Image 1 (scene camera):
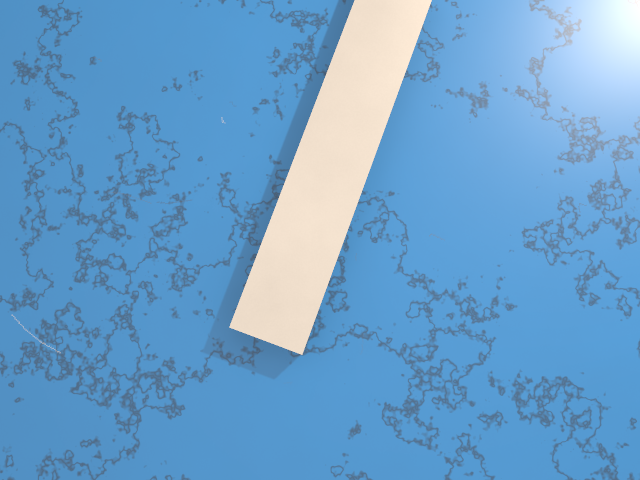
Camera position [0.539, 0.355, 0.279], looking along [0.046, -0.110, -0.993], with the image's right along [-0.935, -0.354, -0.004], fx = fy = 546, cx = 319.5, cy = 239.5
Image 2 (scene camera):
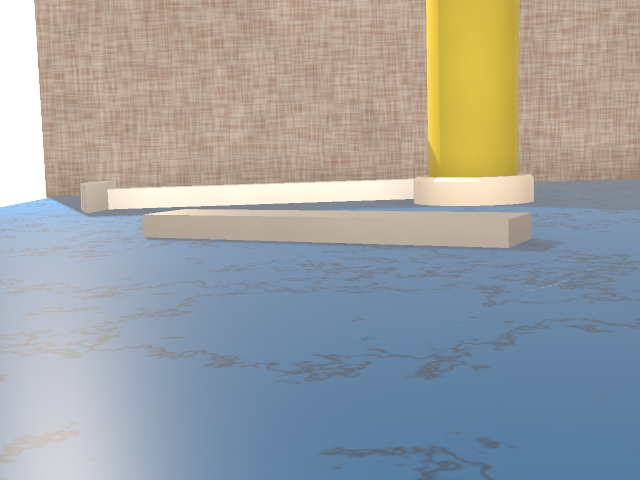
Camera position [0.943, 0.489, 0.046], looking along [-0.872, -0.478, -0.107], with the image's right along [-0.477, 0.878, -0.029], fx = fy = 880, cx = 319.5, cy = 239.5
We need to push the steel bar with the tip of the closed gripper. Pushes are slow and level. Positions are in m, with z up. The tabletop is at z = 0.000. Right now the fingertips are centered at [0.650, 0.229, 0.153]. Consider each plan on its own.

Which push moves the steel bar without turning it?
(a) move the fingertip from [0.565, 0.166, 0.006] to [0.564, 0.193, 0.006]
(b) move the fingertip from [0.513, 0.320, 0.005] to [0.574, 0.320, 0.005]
(a)

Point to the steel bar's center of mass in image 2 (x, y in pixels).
[323, 225]

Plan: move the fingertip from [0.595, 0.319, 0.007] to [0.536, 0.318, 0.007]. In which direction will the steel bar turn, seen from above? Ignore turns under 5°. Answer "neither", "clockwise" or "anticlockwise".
anticlockwise

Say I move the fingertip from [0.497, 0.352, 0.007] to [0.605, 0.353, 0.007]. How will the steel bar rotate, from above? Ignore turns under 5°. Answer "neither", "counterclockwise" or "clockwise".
clockwise
